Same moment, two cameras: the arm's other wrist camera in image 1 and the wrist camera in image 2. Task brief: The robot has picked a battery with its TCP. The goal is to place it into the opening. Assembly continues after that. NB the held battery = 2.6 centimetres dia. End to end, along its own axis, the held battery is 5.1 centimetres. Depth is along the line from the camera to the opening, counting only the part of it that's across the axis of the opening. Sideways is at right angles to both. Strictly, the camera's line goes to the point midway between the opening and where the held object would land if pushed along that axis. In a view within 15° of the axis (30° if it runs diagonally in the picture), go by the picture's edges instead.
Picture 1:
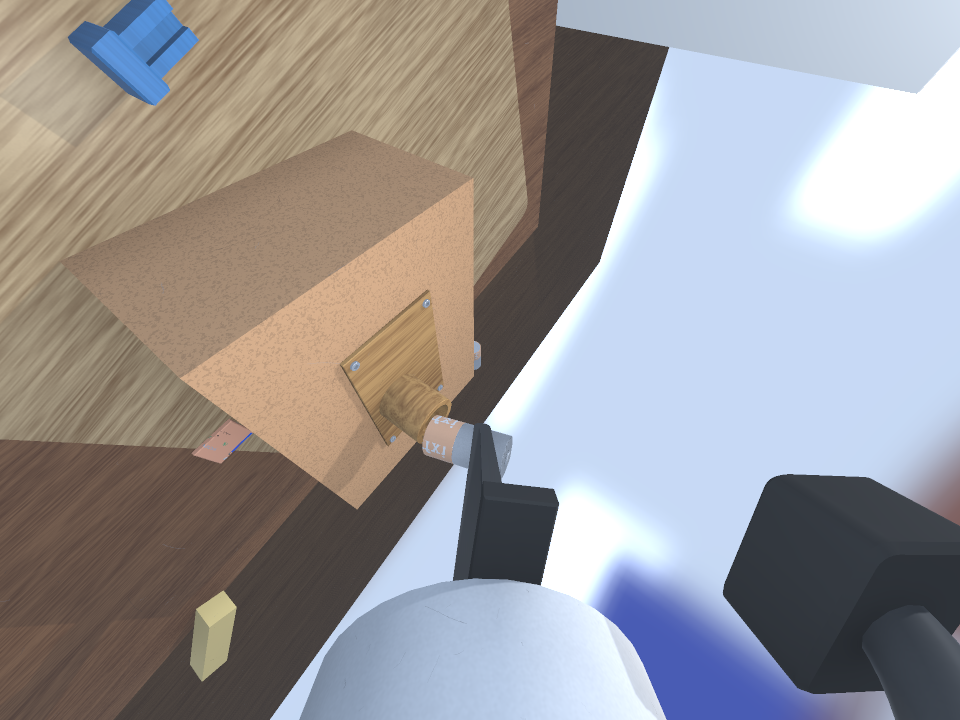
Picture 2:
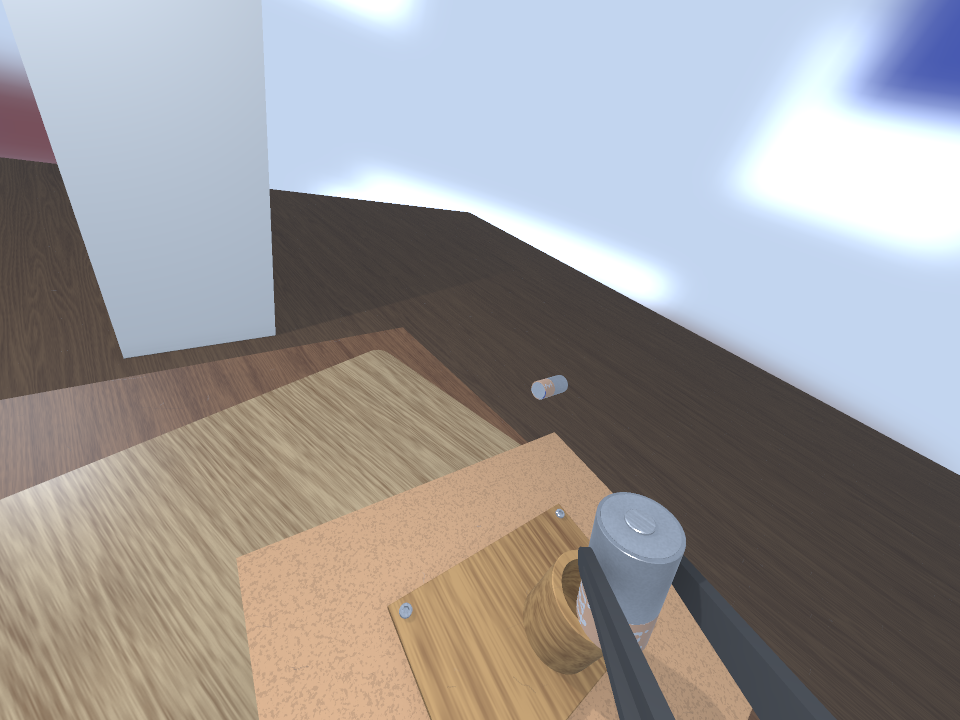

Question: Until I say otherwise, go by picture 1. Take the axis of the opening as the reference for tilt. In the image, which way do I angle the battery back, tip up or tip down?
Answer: Tip up

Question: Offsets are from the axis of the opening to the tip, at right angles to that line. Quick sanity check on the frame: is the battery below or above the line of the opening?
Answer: Below

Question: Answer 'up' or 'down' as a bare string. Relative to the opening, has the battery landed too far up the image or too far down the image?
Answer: down

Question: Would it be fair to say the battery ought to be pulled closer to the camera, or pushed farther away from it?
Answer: pushed

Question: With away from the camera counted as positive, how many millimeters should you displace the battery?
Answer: 6.0 mm
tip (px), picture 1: [432, 434]
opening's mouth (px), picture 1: [435, 421]
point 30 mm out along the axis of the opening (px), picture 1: [471, 447]
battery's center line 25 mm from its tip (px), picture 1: [468, 445]
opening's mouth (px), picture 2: [592, 592]
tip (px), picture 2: [611, 616]
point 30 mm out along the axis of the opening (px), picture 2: [630, 556]
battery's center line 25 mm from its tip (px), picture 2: [624, 573]
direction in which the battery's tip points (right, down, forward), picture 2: [-0.01, 0.91, 0.42]
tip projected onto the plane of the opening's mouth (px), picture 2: [604, 621]
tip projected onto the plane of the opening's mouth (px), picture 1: [425, 430]

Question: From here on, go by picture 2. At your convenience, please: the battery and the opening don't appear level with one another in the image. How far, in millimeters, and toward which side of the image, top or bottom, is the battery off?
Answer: Toward the bottom, 9.4 mm

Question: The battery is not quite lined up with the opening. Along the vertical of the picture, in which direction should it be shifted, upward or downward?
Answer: Upward

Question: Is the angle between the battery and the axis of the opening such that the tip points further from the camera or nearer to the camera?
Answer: further

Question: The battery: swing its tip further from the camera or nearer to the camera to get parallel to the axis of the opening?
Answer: nearer
